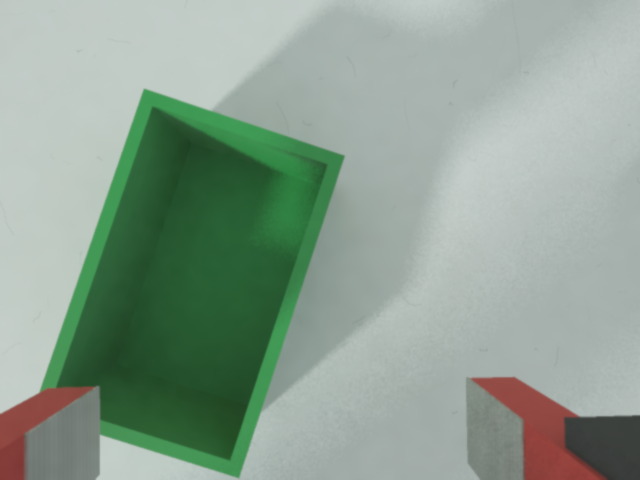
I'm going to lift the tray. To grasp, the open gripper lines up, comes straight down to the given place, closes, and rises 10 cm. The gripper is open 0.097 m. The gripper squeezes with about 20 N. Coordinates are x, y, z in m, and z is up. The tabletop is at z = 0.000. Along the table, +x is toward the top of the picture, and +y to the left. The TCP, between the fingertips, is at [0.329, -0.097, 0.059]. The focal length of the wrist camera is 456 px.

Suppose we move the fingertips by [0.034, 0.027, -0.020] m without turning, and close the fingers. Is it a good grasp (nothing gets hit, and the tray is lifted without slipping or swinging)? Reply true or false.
true

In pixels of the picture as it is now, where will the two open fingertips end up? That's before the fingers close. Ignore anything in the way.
[42, 292] and [358, 287]

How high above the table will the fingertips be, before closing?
0.039 m
